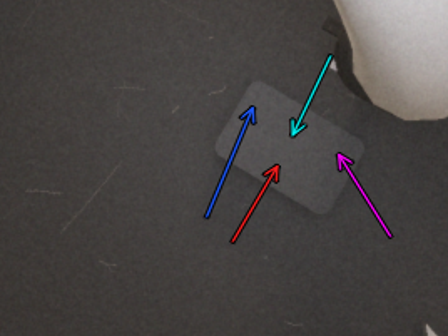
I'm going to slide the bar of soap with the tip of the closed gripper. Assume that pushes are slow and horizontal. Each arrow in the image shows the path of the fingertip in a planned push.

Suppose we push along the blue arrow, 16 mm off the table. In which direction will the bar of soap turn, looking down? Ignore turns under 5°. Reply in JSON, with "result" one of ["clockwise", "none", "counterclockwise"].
{"result": "clockwise"}

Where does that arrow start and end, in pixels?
From [206, 216] to [252, 108]
